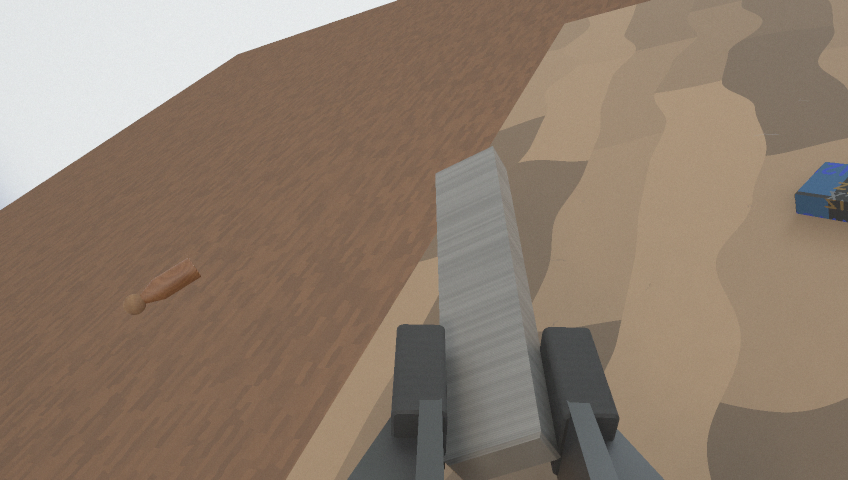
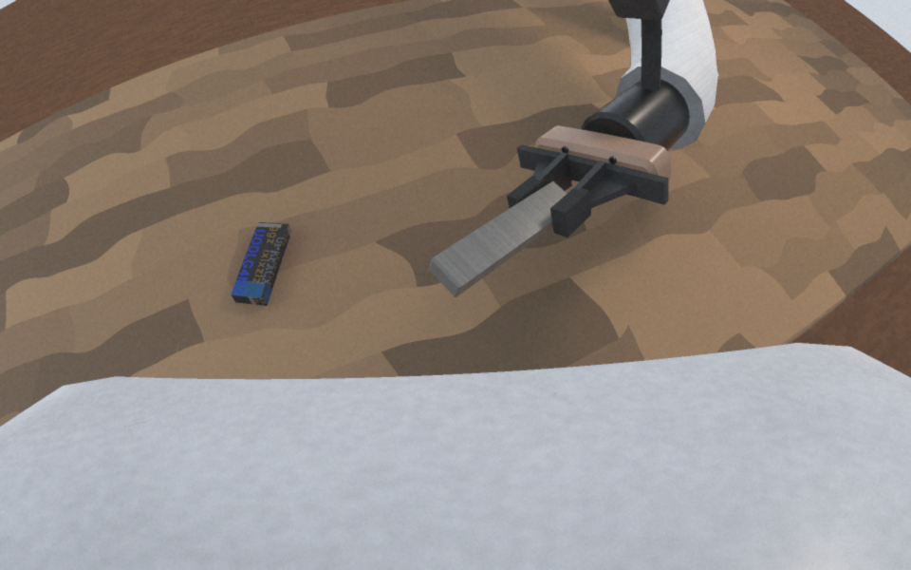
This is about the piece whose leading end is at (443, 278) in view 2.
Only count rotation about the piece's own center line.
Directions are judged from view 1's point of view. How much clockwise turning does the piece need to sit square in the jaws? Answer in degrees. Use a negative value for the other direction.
30.9
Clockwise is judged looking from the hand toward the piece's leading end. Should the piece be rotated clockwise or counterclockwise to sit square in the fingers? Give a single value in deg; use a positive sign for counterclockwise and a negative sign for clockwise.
-30.9
